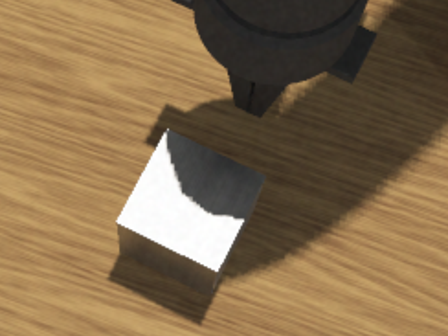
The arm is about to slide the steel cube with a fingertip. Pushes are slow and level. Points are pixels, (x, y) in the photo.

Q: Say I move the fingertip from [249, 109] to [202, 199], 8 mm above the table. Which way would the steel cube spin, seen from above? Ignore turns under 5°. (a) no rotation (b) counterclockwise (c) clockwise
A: a

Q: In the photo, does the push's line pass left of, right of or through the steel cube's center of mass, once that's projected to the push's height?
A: Through it

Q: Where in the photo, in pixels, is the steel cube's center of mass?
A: [189, 216]

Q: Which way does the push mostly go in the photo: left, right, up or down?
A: down
